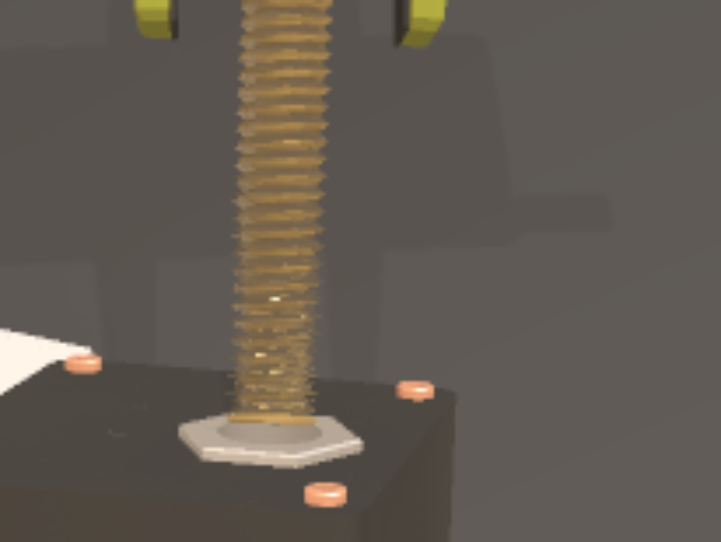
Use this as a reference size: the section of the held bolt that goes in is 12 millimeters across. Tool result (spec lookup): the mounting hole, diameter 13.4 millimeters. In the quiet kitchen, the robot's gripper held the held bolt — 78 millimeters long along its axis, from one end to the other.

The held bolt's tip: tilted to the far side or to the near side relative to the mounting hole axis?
Near side

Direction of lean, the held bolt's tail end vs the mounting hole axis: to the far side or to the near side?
Far side

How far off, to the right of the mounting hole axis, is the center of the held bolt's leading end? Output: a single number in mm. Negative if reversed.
0

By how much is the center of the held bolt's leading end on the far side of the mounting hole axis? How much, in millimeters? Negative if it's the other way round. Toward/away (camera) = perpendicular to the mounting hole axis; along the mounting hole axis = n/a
-2

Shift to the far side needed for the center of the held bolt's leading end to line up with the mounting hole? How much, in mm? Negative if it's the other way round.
2
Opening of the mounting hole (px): (270, 431)
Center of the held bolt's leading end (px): (271, 423)
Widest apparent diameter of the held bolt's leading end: 90 px
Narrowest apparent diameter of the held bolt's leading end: 1 px
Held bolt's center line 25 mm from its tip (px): (278, 227)
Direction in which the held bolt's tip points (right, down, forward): [-0.03, 1.00, -0.07]
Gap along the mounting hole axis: 1 mm
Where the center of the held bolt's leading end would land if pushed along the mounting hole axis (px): (271, 435)
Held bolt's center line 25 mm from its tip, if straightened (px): (277, 229)
